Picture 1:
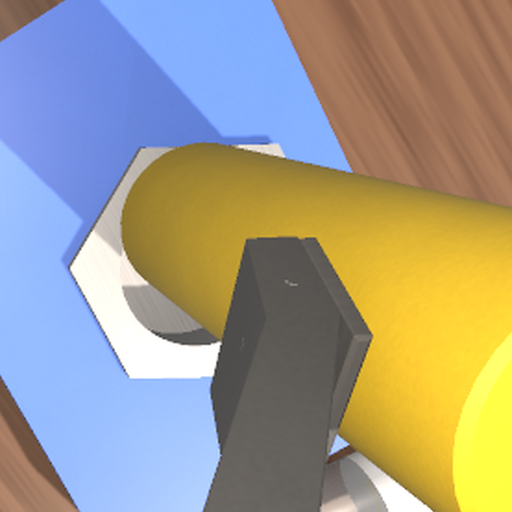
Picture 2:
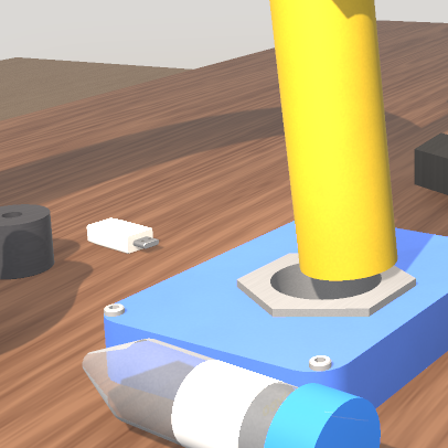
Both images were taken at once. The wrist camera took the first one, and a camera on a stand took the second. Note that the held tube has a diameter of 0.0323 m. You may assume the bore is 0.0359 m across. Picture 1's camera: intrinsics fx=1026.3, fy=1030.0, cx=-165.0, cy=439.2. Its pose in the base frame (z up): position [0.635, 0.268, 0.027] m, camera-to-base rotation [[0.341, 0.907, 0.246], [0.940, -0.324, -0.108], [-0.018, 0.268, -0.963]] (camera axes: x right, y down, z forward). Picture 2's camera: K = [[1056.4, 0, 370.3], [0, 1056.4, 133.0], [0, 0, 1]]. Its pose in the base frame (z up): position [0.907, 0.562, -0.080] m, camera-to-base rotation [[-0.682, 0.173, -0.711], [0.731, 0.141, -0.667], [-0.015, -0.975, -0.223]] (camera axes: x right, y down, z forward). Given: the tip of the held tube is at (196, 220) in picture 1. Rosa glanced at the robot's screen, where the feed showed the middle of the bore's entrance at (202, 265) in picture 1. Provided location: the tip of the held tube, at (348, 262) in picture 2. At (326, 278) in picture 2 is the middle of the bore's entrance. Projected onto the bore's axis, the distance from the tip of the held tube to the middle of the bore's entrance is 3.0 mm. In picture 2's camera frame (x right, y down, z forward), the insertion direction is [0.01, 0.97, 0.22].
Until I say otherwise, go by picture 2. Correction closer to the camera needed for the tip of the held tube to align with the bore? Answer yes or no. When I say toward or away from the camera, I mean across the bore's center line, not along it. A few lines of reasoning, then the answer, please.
Picture 2: leading end at (348, 262), bore at (326, 278)
Picture 1: leading end at (196, 220), bore at (202, 265)
Let g be the gap along the axis, d the offset away from picture 2's camera, and s the offset to the right in picture 2
s ≈ 7.5 mm
In picture 2 it looks 5.2 mm out along the axis: 0.94 g + 0.35 d = 5.2
In picture 1 it looks -4.5 mm out along the axis: 0.33 g - 0.94 d + 0.13 s = -4.5
Solving: g = 3.0 mm, d = 6.9 mm
Answer: Yes
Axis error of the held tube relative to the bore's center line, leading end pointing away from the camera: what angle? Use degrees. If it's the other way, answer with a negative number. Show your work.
Leading end at (348, 262)
50 mm back along its center line: (333, 113)
If it were straight, that would be at (345, 112)
The difference has a component of 0.2 px closer to the camera
At about 0.64 px/mm, that's 0.2 / 0.64 = 0.3 mm
Its tail end leans asin(0.3 / 50) = 0° that way
Answer: 0
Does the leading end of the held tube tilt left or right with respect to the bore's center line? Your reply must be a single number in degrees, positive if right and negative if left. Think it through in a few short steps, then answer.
Leading end at (348, 262)
50 mm back along its center line: (333, 113)
If it were straight, that would be at (345, 112)
The difference has a component of 12.1 px left
At about 3.15 px/mm, that's 12.1 / 3.15 = 3.8 mm
Its tail end leans asin(3.8 / 50) = 4° that way, so its leading end points right
Answer: 4
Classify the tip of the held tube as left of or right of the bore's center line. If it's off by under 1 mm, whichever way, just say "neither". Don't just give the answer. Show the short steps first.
Leading end at (348, 262), bore at (326, 278)
Gap along the axis ≈ 3.0 mm
Pushed straight in, it lands at (349, 270)
Its miss has a component of 23.1 px right
Scale that way ≈ 3.08 px/mm
Offset = 23.1 / 3.08 = 7.5 mm
Answer: Right
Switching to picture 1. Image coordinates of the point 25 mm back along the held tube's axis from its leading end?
(234, 238)
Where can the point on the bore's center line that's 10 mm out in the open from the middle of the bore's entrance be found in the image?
(217, 270)
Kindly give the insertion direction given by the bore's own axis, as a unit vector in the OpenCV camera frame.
[0.02, -0.27, 0.96]
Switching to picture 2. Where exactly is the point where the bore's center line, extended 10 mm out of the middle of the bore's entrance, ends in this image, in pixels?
(325, 249)
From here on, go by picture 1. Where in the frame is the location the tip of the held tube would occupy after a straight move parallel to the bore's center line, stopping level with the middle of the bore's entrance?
(192, 219)
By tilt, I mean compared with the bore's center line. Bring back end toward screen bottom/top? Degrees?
Toward screen top, 4°
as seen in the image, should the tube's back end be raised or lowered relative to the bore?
it should be raised.
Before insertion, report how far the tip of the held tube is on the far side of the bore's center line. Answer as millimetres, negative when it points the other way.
-5.3
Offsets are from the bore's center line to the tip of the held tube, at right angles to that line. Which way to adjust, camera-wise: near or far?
Far.
